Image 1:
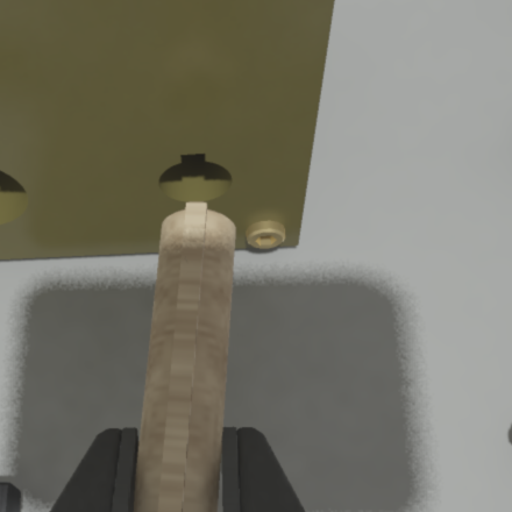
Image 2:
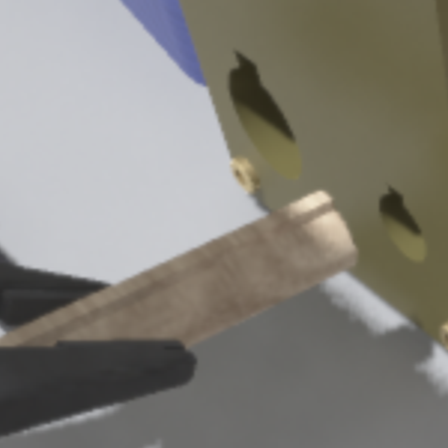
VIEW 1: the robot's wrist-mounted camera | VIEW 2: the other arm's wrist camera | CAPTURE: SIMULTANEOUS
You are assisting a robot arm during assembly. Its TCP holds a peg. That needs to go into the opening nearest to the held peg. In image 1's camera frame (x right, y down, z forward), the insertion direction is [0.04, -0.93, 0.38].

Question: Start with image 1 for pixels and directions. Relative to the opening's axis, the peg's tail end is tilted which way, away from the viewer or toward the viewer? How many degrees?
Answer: Away, 0.3°

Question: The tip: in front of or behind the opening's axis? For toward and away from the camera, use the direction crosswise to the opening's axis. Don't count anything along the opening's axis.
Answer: In front

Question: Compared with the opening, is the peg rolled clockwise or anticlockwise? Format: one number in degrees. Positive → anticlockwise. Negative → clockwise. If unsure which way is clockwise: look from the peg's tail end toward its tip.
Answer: -0.3

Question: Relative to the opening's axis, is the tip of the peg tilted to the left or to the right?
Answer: Right

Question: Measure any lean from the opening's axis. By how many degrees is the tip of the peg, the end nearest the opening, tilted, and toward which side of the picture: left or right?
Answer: 4.9° to the right
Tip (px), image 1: (198, 226)
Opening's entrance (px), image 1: (195, 182)
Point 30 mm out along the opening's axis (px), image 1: (197, 378)
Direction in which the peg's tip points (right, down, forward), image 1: [0.12, -0.93, 0.36]
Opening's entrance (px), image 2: (402, 228)
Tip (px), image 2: (338, 232)
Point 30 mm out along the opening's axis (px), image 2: (229, 327)
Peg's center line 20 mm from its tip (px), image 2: (208, 294)
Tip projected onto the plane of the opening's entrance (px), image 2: (399, 198)
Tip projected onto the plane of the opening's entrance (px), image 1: (197, 158)
